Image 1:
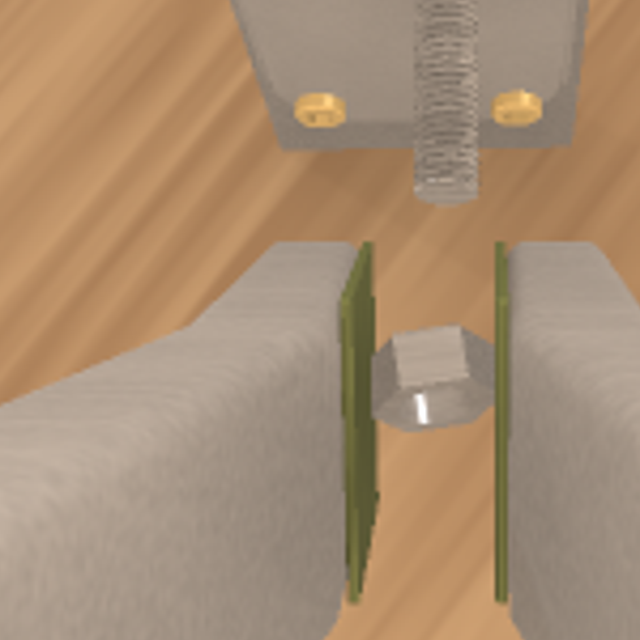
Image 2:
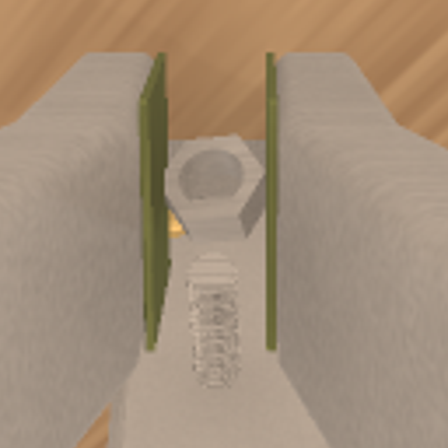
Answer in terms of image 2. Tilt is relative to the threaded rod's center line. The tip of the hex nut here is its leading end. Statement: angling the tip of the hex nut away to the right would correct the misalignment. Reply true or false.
false
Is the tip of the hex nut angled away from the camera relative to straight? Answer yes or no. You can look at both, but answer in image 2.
yes
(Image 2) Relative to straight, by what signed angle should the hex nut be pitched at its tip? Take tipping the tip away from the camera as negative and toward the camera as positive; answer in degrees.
+9°
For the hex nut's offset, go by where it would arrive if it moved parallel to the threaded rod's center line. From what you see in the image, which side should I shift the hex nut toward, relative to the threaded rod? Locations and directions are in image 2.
The left
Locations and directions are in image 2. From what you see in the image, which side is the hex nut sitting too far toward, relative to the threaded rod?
The right
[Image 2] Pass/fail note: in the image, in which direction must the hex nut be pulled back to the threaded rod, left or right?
Left
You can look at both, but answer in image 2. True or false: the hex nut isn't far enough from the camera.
True
